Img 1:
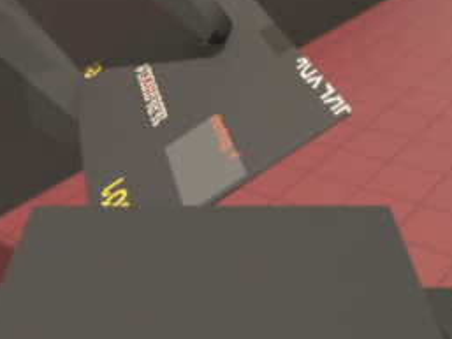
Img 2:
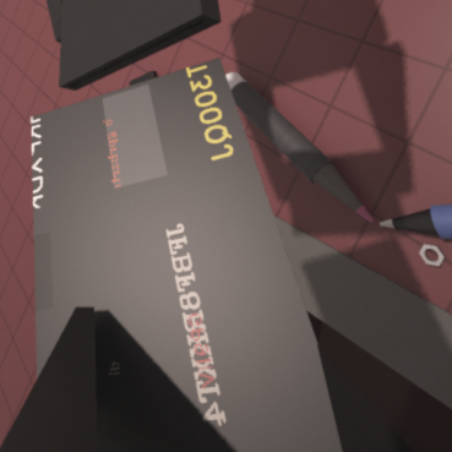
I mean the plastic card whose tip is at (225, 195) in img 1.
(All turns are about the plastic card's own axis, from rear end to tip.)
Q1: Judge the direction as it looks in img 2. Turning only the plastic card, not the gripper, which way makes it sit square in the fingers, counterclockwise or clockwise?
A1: Clockwise

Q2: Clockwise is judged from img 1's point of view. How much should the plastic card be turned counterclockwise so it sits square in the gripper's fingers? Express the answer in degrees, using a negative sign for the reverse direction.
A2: +24.8

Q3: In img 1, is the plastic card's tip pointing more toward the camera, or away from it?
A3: Toward

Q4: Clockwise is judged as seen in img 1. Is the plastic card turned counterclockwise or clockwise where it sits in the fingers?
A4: Clockwise

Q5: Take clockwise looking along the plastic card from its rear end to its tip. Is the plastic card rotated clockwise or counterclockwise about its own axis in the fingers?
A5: Counterclockwise
